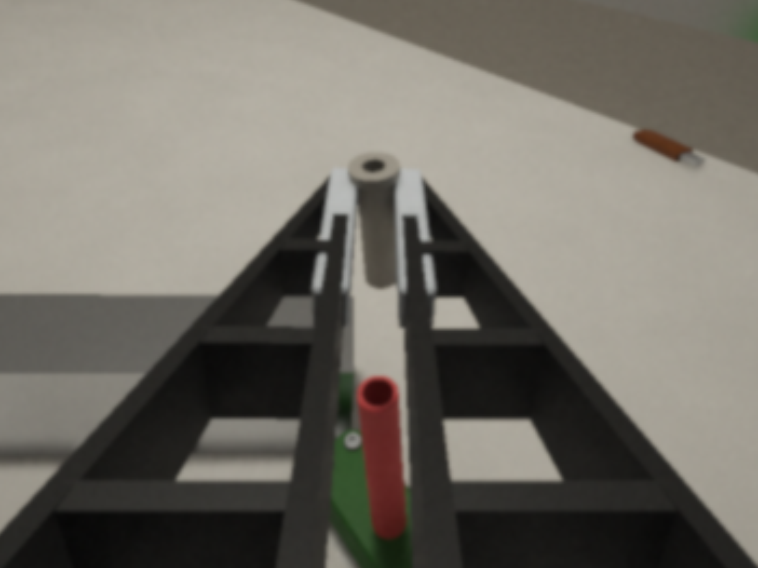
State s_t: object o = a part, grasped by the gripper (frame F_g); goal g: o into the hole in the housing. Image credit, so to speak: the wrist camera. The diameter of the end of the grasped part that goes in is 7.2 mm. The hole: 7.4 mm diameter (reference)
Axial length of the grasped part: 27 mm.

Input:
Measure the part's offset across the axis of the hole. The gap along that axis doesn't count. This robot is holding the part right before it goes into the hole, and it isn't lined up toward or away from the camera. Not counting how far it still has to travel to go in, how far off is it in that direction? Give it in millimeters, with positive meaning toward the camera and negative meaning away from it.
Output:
-2 mm
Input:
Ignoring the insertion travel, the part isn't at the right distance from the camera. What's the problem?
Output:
It's too far from the camera.
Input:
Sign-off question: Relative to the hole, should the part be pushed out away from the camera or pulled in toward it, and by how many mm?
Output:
In toward the camera, 2 mm
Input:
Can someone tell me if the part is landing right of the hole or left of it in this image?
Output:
It's landing right of it.
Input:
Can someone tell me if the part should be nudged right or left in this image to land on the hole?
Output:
It should be nudged left.
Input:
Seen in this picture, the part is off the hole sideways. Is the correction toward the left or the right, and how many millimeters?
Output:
Toward the left, 3 mm
